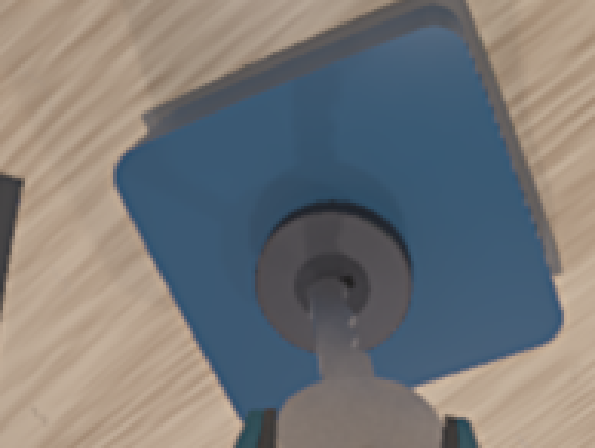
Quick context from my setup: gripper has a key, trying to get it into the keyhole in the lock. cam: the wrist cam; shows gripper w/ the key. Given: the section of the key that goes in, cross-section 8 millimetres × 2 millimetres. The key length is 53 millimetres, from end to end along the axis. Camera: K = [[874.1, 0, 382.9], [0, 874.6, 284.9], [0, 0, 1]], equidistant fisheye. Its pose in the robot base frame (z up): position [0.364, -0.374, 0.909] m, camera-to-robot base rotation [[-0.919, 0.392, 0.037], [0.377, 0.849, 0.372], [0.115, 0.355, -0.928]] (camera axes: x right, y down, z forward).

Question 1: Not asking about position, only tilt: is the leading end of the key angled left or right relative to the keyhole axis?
left

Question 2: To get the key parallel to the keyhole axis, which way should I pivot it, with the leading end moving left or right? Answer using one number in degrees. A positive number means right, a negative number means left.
13

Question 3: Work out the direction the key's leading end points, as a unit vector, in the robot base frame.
[-0.03, -0.20, -0.98]

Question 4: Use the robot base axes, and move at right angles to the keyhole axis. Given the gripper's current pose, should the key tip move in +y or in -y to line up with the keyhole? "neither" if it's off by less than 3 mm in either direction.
neither

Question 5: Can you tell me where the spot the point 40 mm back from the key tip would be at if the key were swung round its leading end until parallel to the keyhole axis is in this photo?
(299,400)

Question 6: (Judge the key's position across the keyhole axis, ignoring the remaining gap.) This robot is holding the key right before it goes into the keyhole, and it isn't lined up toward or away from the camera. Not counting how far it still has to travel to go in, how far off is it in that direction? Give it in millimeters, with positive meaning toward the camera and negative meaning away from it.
+1.1 mm

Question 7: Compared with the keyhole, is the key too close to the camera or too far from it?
Too close

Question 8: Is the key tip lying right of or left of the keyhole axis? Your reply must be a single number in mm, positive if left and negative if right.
0.8

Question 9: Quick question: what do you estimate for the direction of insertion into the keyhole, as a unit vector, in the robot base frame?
[-0.18, 0.00, -0.98]

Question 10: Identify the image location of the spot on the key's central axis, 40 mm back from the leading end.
(358,428)

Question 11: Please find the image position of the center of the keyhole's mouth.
(332,287)

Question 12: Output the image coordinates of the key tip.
(329,282)

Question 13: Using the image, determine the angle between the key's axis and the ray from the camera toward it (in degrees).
32°

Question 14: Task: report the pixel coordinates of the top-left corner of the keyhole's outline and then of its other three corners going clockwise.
(308,289), (350,274), (356,286), (314,300)

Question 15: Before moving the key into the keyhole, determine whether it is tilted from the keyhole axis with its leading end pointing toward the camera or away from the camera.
toward

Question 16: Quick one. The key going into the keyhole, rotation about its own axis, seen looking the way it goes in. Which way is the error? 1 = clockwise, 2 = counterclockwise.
1

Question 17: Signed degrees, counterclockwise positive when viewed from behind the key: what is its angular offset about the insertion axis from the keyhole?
-25

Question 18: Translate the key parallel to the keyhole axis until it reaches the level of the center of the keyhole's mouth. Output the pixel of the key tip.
(329,281)

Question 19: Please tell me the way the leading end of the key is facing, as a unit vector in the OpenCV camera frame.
[-0.16, -0.53, 0.83]

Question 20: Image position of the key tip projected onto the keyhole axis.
(332,289)
